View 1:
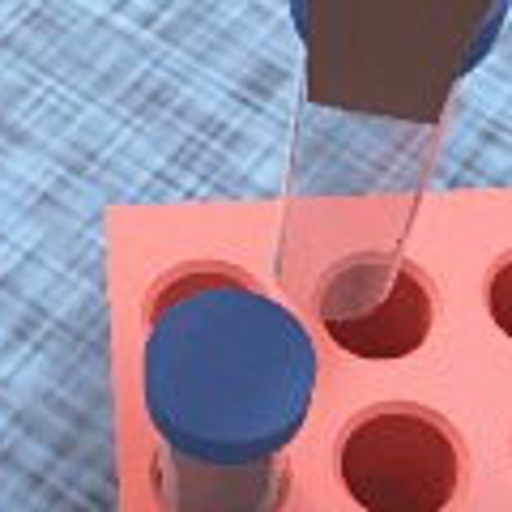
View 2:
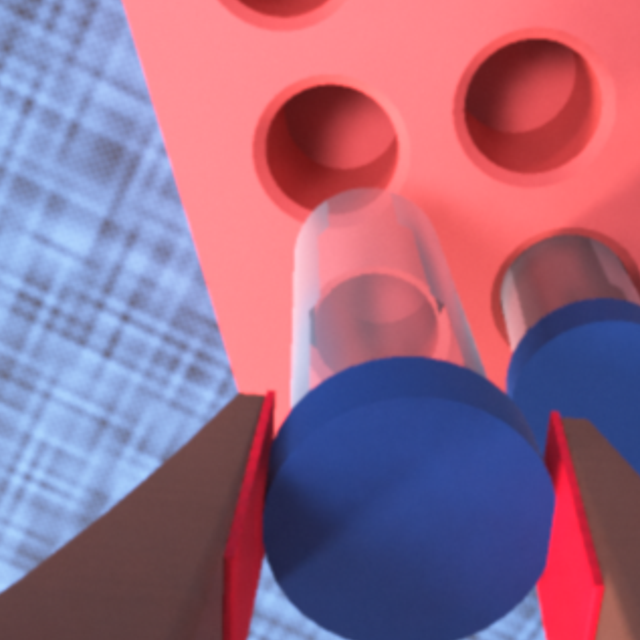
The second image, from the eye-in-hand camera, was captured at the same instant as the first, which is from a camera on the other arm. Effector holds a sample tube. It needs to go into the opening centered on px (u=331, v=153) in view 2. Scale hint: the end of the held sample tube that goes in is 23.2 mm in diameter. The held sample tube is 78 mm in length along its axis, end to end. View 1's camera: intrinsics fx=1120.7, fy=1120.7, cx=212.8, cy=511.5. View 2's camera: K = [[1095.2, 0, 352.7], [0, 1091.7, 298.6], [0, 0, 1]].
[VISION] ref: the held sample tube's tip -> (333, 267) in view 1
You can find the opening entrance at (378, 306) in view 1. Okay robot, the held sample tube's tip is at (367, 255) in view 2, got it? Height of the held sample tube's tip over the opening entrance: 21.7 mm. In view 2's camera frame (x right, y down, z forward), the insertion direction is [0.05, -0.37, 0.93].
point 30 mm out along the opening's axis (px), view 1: (404, 218)
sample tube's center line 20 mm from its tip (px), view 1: (347, 209)
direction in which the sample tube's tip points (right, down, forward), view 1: [-0.01, 0.29, 0.96]
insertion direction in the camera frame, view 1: [-0.03, 0.37, 0.93]
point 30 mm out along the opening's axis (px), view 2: (317, 202)
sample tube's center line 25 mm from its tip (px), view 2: (376, 315)
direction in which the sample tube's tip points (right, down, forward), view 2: [-0.04, -0.37, 0.93]
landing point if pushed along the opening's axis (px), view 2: (371, 215)
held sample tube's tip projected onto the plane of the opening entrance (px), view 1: (320, 327)
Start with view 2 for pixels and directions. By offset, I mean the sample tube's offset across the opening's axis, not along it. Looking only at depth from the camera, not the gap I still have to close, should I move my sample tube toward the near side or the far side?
Toward the near side.
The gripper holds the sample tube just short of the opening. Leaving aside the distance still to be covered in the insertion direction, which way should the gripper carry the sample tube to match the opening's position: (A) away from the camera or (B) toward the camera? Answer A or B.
B
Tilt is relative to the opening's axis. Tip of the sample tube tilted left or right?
Left
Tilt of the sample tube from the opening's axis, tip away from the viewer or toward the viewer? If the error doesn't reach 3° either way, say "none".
none
